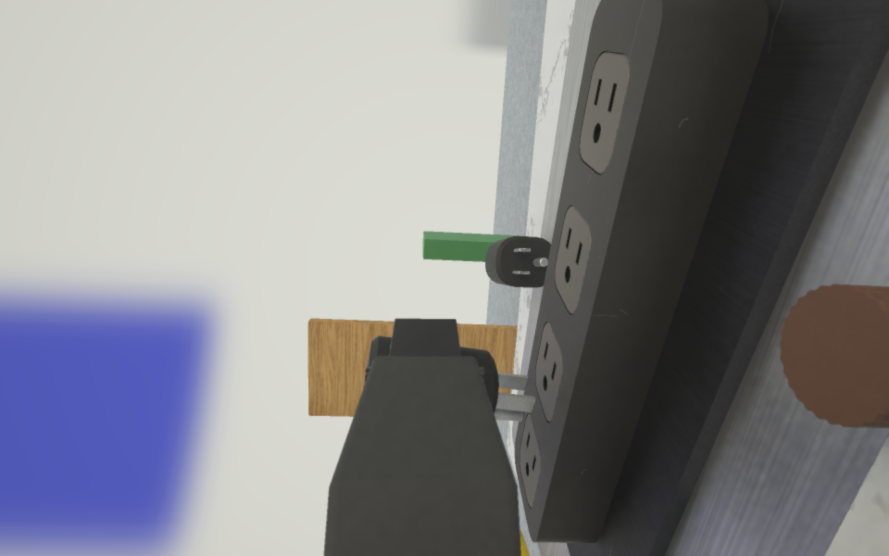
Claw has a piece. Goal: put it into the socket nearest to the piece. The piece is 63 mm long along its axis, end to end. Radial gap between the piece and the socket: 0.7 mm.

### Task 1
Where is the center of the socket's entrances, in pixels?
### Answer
(547, 371)

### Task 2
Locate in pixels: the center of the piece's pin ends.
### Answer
(526, 404)

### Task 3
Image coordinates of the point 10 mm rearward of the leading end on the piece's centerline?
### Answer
(502, 401)

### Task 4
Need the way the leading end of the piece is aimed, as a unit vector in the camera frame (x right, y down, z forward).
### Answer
[0.98, 0.15, 0.15]

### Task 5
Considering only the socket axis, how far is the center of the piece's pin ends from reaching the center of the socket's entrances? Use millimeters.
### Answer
8 mm

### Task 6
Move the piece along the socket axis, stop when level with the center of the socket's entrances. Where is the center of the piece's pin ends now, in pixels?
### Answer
(545, 404)

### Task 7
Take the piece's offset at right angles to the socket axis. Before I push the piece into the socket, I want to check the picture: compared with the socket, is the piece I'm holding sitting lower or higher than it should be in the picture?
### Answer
lower

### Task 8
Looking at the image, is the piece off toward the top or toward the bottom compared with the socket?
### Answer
It's off toward the bottom of the image.

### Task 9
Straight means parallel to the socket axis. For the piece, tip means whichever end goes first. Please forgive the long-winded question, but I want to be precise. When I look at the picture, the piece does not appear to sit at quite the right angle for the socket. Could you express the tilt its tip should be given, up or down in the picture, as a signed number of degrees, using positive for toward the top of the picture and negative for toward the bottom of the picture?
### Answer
+5.1°

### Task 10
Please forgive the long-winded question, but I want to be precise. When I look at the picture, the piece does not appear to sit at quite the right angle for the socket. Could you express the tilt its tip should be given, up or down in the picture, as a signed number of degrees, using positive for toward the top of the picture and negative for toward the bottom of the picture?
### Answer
+5.1°

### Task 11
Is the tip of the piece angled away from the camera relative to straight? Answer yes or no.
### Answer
yes

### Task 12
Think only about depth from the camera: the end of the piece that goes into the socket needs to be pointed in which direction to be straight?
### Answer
Toward the camera

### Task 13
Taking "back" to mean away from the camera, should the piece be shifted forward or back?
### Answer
forward
